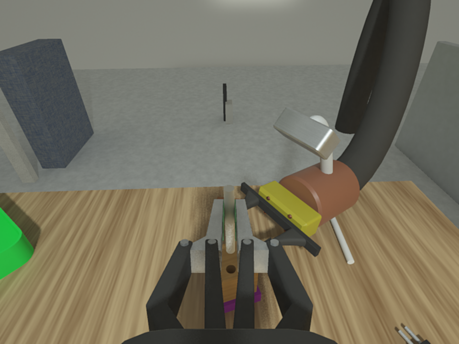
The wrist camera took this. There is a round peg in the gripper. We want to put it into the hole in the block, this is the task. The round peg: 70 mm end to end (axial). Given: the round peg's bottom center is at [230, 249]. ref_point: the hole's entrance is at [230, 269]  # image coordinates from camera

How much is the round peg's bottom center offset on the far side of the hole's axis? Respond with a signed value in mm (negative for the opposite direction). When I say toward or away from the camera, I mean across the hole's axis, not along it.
-0.2

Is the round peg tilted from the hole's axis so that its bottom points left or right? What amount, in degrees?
Right, 1°

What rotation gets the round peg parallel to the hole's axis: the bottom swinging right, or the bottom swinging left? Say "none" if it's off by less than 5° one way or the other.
none

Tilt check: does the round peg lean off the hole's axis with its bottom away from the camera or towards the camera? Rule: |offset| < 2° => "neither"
neither
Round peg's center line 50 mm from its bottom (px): [229, 208]
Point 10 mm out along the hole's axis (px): [230, 262]
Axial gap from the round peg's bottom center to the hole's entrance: 28.4 mm
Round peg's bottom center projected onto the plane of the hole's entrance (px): [230, 269]
